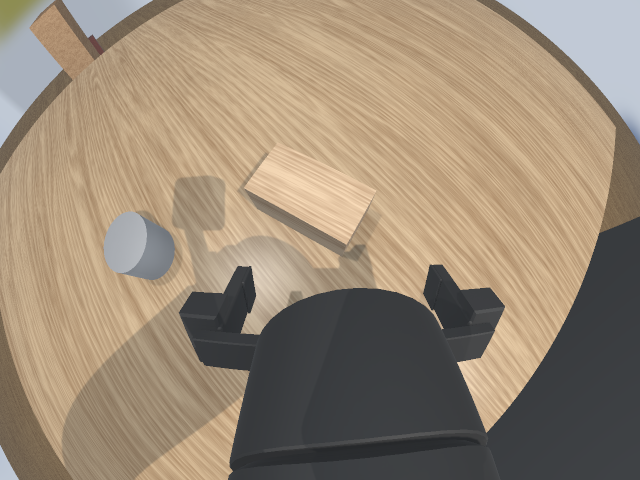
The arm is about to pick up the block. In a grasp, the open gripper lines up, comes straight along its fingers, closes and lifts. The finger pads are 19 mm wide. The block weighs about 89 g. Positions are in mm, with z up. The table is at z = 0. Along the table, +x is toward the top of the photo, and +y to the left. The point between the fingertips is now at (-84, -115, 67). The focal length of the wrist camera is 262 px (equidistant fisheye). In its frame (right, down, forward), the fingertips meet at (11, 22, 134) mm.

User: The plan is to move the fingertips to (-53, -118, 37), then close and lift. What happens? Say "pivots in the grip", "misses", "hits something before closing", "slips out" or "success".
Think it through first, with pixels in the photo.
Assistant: Open fingertips: (271, 239) and (409, 238)
Their height above the table: 37 mm
Way in: clear.
The fingers overlap it by 6 mm from their tips.
They meet a corner or a slope.
That's too steep for friction to hold.
Answer: slips out

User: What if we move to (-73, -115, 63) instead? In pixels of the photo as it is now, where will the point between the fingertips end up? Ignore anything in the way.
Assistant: (341, 262)

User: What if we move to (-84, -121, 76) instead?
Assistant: (355, 279)

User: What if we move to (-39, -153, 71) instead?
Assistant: (406, 200)

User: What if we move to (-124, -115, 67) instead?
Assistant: (342, 358)

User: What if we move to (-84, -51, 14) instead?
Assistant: (249, 287)

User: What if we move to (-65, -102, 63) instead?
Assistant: (316, 247)

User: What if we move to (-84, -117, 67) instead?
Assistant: (345, 281)

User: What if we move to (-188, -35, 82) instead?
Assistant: (192, 458)
